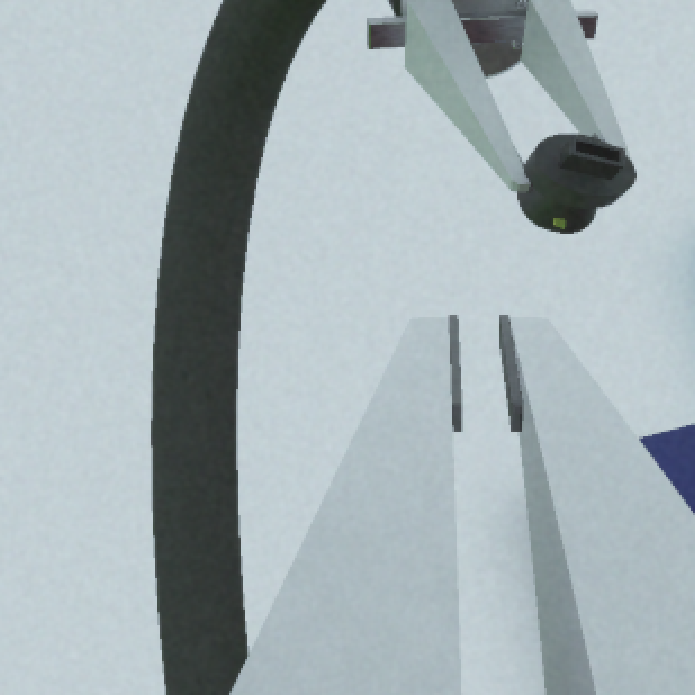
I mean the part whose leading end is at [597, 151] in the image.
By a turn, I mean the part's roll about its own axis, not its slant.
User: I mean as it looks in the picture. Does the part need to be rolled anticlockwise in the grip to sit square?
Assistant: Yes
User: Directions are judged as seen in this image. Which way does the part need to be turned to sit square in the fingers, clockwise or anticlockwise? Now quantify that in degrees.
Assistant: 18° anticlockwise
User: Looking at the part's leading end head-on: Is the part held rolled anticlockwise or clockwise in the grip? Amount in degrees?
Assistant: 18° clockwise
